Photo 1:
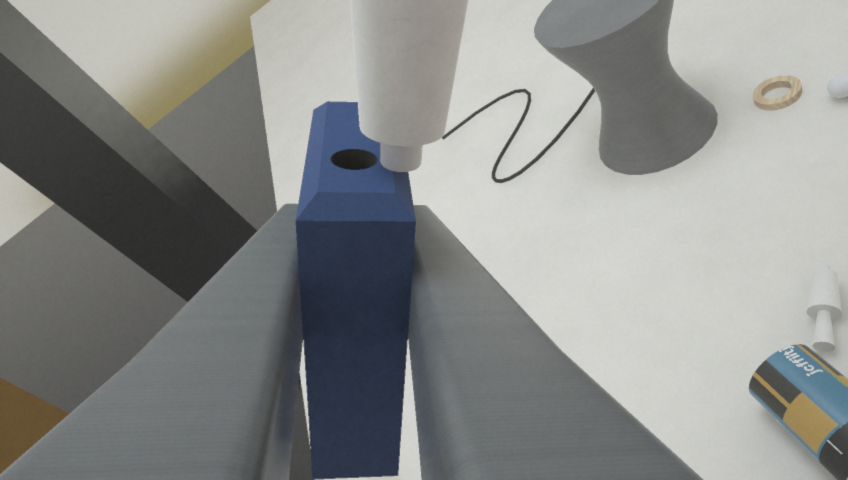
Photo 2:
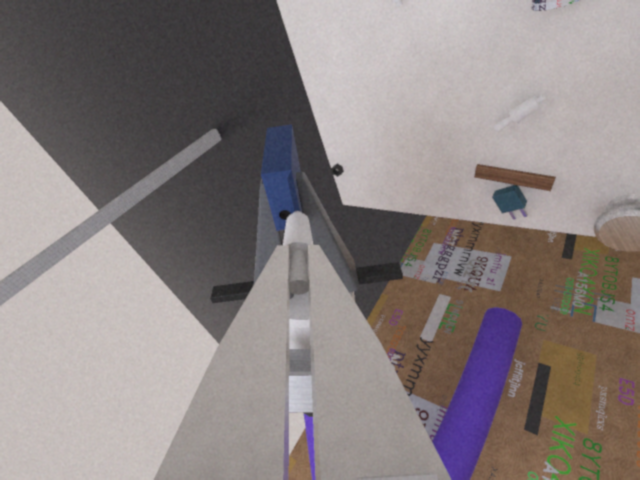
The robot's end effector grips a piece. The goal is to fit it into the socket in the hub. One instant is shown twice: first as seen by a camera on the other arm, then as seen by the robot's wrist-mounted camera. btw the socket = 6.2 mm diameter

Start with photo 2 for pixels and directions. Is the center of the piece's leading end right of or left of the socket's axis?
right
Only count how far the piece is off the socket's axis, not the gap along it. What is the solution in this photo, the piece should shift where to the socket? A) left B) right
A
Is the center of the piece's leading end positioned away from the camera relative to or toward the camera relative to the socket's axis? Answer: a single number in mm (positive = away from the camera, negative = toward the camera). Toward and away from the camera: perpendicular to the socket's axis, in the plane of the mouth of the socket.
0.0
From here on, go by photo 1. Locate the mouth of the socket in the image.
[354, 159]
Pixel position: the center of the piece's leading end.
[400, 162]
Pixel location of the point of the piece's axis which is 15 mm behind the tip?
[406, 47]
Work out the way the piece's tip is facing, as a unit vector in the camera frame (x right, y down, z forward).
[-0.07, 0.83, 0.56]
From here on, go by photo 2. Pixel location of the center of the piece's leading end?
[297, 215]
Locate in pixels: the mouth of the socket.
[285, 215]
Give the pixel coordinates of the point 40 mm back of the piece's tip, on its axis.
[298, 275]
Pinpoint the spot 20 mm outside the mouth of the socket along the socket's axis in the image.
[284, 242]
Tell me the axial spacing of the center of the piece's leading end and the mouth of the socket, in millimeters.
0.2 mm
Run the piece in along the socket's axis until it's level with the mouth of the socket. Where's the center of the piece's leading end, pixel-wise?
[297, 215]
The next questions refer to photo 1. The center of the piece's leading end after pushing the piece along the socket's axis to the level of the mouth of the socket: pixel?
[400, 163]
